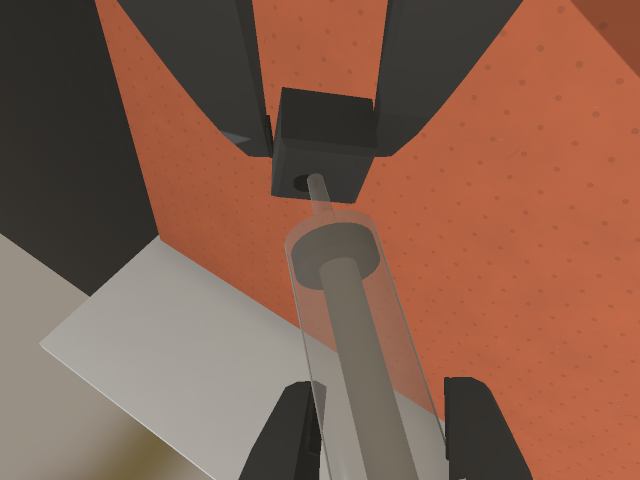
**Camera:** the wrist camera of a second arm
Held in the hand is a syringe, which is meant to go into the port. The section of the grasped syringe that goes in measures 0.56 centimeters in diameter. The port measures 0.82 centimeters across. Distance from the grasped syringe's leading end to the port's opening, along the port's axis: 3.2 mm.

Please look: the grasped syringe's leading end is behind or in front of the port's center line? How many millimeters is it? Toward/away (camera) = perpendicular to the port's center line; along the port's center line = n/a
6.0 mm in front
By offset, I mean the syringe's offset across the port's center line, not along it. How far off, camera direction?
6.0 mm too close to the camera.
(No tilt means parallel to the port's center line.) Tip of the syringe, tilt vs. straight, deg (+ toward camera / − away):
-3°
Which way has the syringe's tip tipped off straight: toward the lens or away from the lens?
Away from the lens, by 3°.
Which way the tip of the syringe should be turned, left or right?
It should be turned to the right.
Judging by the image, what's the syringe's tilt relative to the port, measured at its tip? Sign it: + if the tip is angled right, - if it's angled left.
-10°
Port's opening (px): x=306, y=183
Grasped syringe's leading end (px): x=314, y=178
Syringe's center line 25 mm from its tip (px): x=333, y=252
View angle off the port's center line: 52 degrees
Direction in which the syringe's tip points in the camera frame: [-0.20, -0.81, 0.55]
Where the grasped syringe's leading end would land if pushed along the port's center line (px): x=314, y=170
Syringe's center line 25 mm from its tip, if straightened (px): x=316, y=256
